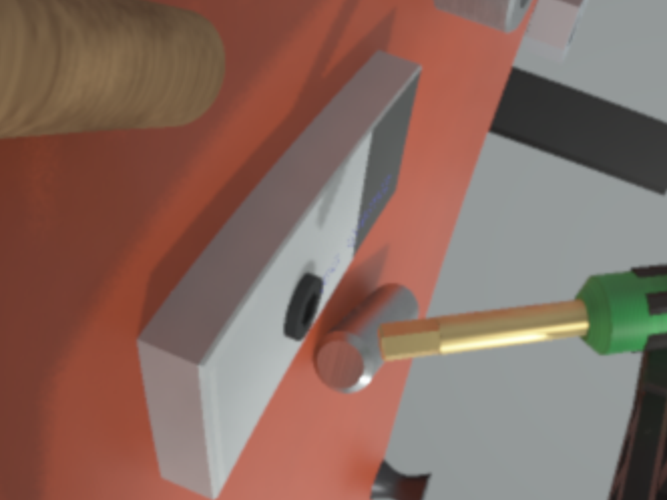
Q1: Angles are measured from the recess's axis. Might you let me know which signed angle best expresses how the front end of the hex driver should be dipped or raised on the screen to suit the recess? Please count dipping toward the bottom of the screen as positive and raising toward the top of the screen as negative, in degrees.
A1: -27°
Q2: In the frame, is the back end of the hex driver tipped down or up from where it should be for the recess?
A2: up
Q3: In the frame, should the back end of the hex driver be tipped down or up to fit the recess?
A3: down
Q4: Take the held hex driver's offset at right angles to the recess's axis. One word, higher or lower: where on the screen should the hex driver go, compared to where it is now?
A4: higher
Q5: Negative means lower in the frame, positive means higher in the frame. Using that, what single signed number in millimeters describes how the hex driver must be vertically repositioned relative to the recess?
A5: +1.1 mm
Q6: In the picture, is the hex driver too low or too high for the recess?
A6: It's too low in the picture.
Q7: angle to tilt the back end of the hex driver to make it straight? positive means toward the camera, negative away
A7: +15°
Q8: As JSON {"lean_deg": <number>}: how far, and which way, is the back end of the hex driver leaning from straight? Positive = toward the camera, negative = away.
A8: {"lean_deg": -15}
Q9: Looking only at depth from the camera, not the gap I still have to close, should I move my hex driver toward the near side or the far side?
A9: Toward the far side.
